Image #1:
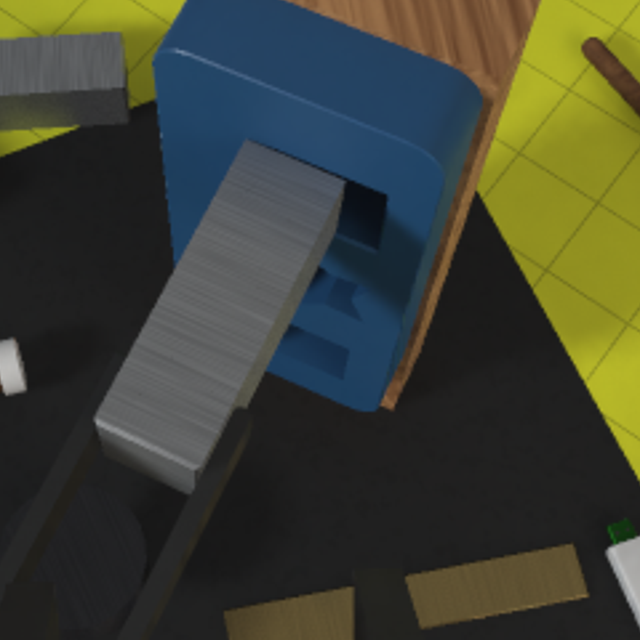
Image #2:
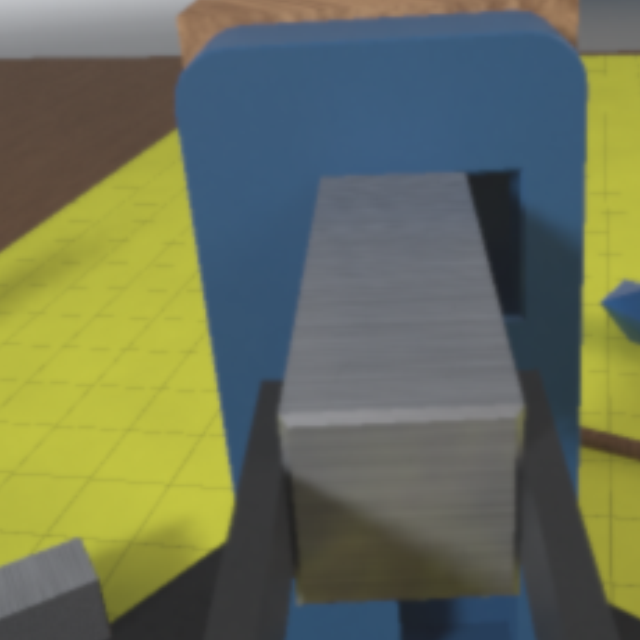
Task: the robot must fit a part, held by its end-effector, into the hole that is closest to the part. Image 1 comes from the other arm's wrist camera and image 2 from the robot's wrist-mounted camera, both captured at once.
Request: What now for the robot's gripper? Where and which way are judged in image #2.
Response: Shift the part 8 mm right and 3 mm away from the camera. Then slide it straight in.
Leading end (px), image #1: [293, 183]
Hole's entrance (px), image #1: [325, 202]
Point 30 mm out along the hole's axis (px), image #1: [269, 314]
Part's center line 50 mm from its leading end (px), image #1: [194, 372]
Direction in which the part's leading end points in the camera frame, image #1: [0.43, -0.85, 0.30]
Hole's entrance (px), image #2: [442, 251]
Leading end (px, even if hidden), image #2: [395, 238]
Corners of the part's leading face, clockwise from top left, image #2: [326, 179], [459, 175], [460, 294], [334, 299]
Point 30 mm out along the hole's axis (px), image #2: [455, 335]
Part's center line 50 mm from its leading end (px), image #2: [401, 396]
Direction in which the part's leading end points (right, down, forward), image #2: [-0.04, -0.39, 0.92]
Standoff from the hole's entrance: 0 mm
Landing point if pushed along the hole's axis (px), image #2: [395, 238]
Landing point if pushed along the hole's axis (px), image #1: [294, 182]
